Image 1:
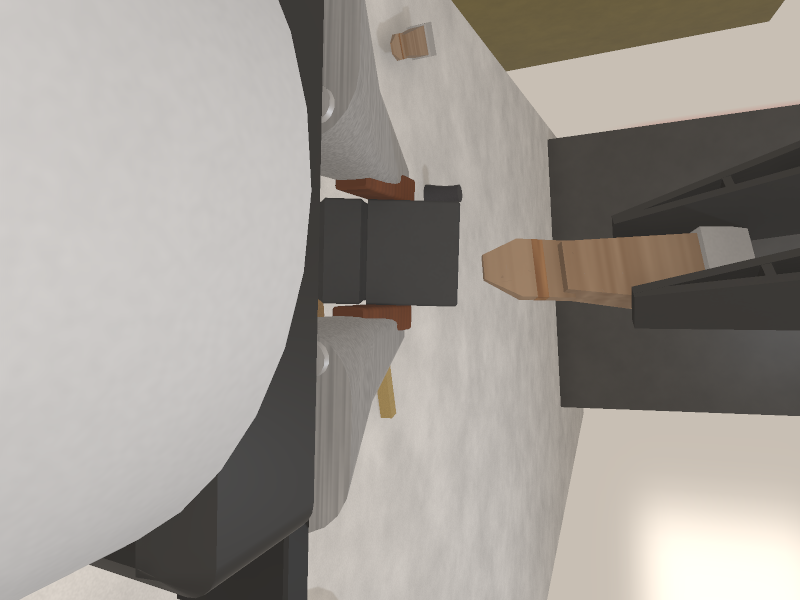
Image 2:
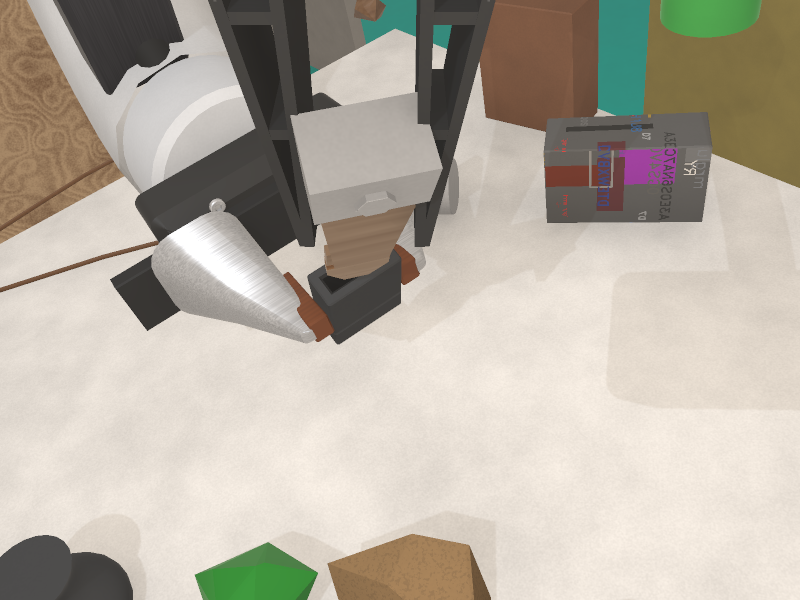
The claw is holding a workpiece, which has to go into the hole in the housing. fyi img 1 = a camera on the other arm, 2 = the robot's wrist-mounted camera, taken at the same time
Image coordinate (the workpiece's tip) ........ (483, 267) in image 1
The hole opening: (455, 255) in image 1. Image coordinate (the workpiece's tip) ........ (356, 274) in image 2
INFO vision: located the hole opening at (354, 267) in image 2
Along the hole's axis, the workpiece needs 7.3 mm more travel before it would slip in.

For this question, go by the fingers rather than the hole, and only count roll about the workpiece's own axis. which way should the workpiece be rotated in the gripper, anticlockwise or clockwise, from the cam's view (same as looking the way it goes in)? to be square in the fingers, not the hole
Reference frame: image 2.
clockwise

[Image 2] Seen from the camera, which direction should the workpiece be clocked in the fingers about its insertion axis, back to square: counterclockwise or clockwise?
clockwise

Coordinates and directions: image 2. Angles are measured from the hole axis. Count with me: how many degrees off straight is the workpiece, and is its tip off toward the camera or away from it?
7.3 degrees, away from the camera.

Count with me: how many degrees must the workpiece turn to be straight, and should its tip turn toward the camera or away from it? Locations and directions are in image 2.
7.3 degrees, toward the camera.

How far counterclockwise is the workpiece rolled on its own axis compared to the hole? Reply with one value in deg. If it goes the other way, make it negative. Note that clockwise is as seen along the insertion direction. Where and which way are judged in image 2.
-21.1

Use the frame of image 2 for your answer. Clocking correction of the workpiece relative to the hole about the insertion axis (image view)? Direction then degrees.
CCW 21.1 deg

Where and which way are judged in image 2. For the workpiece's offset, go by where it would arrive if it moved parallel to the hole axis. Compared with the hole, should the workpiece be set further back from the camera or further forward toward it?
Further back

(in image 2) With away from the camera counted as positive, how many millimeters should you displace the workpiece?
5.7 mm

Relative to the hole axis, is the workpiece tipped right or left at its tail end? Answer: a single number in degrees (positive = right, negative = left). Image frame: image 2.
3.6

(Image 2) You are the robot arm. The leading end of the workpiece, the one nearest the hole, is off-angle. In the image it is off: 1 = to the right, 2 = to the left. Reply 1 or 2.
2
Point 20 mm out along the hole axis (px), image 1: (541, 257)
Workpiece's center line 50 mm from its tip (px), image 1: (669, 274)
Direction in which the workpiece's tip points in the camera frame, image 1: [-0.99, -0.02, -0.17]
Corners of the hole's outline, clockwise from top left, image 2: (322, 278), (376, 243), (386, 256), (332, 291)
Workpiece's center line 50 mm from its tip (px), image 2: (362, 192)
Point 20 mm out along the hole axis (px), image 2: (349, 231)
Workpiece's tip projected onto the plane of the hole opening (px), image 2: (357, 286)
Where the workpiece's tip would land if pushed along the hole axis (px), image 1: (452, 266)

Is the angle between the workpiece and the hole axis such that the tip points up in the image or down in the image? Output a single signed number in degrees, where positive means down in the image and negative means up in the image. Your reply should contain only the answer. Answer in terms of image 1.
-0.6
